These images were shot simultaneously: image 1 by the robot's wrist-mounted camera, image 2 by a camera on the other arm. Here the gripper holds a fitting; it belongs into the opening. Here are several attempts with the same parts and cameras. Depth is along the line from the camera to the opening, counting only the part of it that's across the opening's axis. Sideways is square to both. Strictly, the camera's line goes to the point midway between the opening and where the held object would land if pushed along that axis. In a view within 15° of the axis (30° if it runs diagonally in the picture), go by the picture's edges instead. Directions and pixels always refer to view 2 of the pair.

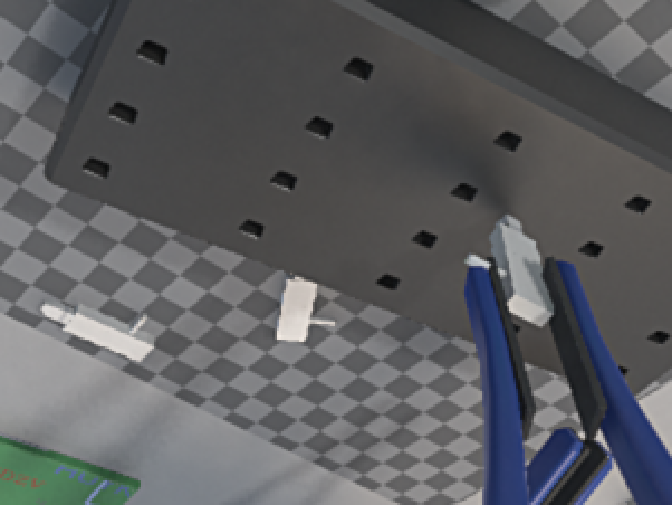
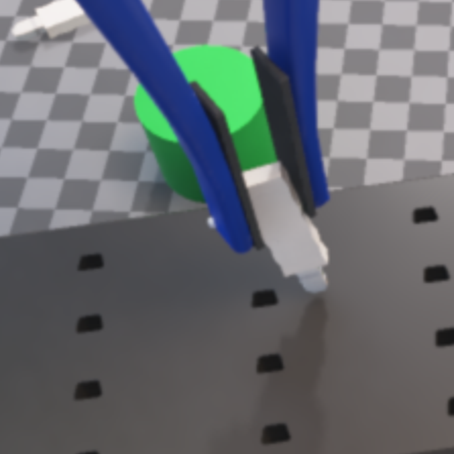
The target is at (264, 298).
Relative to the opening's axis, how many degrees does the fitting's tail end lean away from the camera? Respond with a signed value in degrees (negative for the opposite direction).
8
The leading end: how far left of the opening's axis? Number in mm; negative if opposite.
-10
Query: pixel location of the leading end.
(319, 288)

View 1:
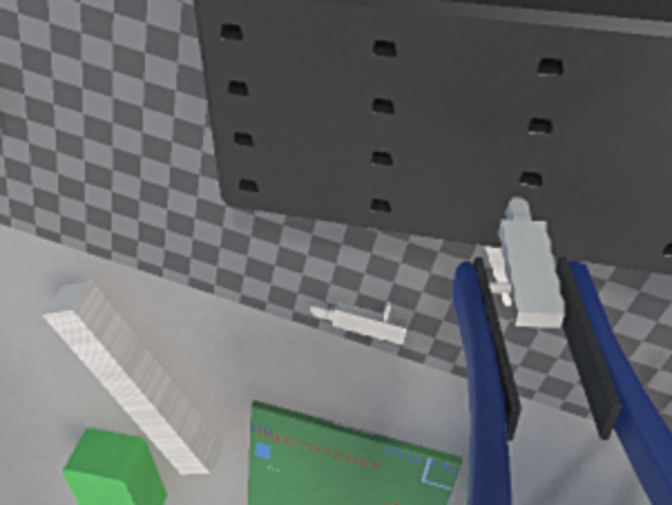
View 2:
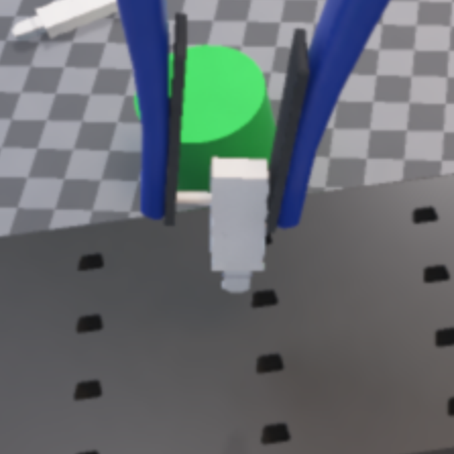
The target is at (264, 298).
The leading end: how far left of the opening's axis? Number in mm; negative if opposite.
4
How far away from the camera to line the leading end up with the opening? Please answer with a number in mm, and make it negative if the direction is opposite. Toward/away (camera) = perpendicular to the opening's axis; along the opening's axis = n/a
7
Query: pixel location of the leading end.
(236, 288)

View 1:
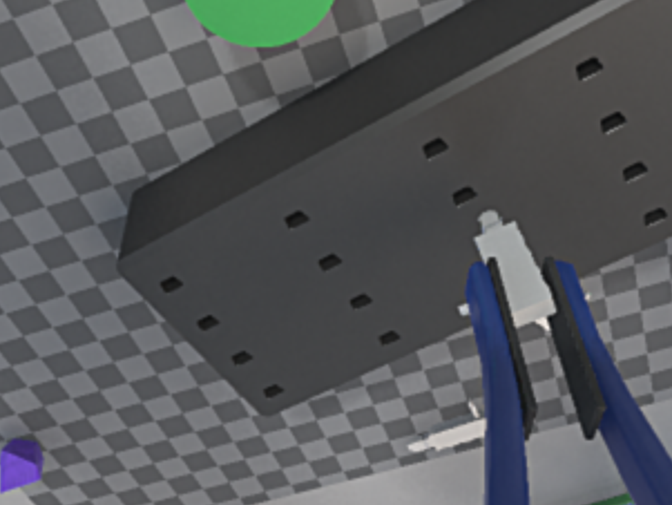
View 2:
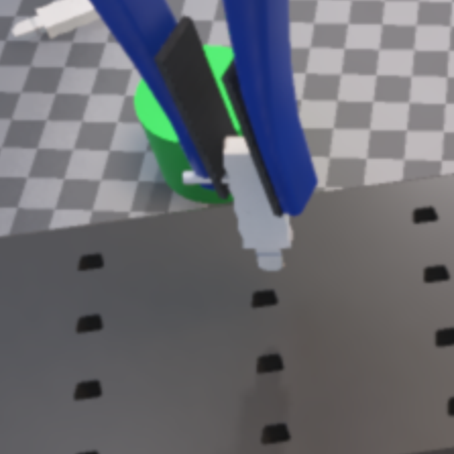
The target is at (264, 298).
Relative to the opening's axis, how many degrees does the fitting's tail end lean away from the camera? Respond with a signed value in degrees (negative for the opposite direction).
2
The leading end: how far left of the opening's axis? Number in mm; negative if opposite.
-3
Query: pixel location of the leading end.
(272, 267)

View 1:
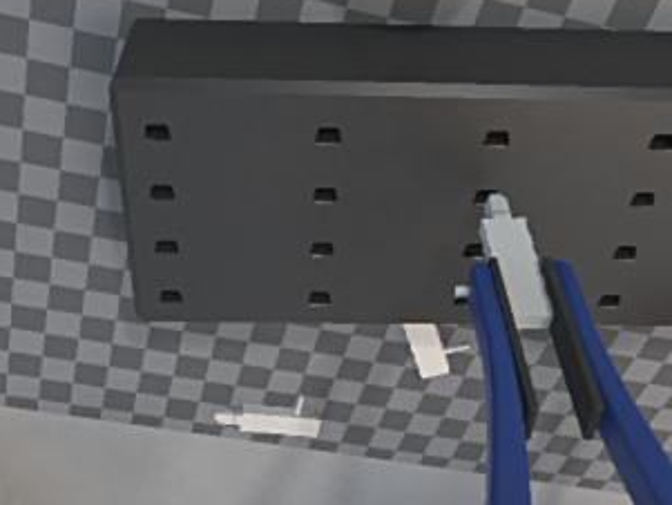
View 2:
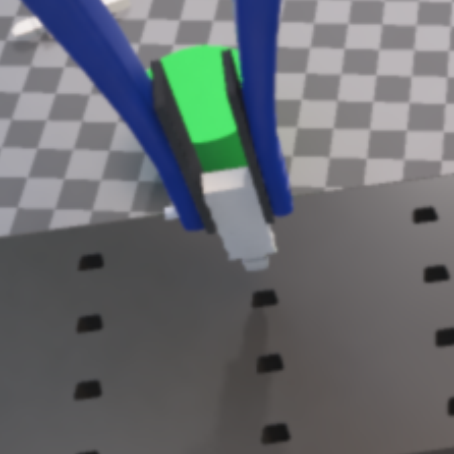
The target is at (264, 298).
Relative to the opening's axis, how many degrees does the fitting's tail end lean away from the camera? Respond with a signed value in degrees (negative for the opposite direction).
-8
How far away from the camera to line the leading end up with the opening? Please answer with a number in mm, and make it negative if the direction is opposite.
-4
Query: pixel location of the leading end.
(258, 266)

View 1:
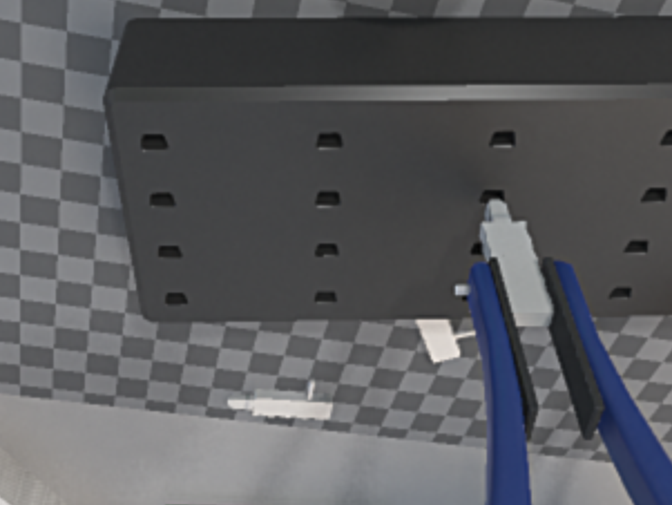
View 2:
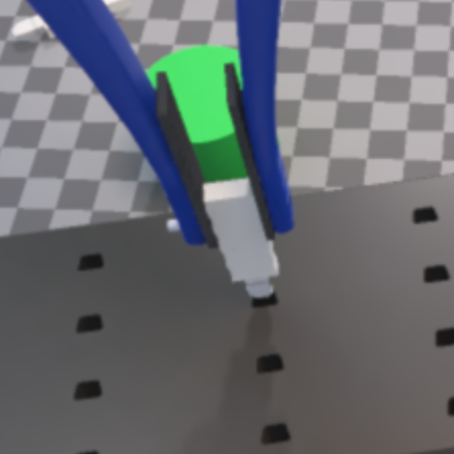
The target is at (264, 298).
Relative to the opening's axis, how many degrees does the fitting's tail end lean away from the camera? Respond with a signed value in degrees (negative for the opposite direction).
0
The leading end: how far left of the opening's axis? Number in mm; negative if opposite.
0
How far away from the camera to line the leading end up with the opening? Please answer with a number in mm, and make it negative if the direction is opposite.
0
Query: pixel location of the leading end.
(262, 293)
